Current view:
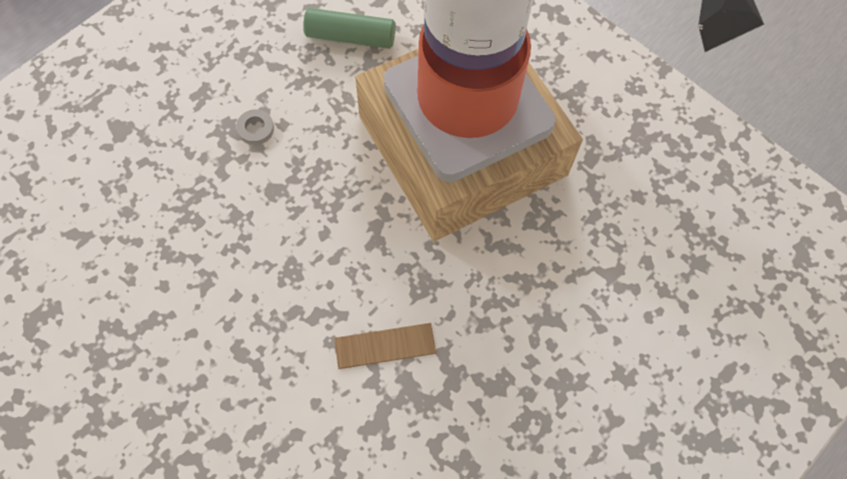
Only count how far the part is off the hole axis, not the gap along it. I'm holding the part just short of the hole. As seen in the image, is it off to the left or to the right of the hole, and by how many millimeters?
To the left, 1.5 mm
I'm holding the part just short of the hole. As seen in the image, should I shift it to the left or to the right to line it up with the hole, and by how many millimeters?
To the right, 1.5 mm
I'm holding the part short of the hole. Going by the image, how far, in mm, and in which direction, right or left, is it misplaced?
1.5 mm, left
